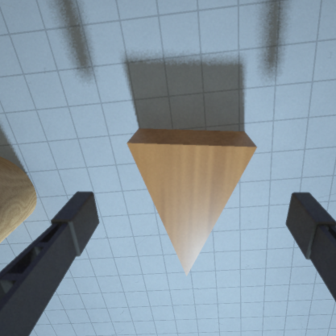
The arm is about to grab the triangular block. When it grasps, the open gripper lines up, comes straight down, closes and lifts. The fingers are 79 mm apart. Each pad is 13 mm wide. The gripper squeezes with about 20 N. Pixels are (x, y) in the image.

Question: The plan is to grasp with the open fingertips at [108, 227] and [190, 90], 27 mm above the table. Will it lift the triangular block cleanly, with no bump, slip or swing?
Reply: No.
